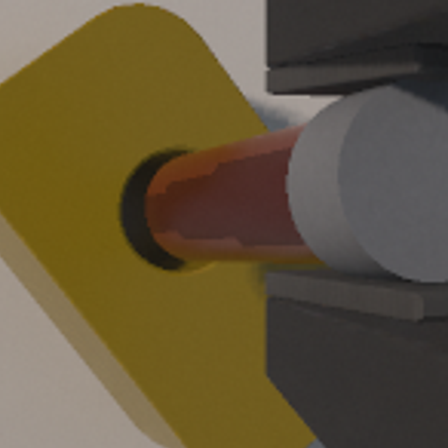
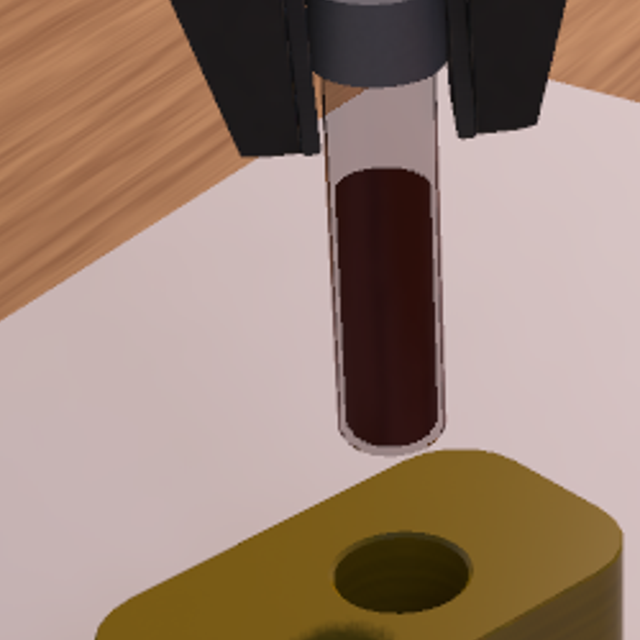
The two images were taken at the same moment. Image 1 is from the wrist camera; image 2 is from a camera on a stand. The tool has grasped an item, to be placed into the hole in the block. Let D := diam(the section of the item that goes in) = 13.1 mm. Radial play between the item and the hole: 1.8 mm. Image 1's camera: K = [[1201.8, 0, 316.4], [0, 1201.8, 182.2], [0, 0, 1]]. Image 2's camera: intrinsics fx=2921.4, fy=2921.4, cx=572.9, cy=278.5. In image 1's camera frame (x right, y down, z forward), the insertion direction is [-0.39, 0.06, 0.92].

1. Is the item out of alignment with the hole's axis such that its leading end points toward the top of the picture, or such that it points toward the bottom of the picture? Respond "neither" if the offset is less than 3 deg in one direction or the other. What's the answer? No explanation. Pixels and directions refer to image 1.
neither
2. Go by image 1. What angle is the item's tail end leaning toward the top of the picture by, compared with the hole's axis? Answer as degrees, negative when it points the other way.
0
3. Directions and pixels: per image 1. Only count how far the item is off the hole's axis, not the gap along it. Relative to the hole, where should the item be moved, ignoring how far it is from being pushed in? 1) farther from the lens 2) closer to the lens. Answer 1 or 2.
1
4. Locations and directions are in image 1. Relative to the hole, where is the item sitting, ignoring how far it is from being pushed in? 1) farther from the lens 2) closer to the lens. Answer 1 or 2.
2
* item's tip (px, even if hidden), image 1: (195, 207)
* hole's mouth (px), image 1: (182, 211)
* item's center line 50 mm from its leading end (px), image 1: (378, 185)
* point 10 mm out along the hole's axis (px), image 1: (205, 208)
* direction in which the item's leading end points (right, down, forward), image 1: [-0.39, 0.06, 0.92]
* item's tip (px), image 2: (392, 430)
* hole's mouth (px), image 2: (401, 571)
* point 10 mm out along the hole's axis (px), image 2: (398, 503)
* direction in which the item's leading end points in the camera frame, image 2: [0.00, 0.88, 0.48]
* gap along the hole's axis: 18.0 mm
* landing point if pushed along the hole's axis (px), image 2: (397, 554)
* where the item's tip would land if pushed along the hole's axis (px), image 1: (155, 212)
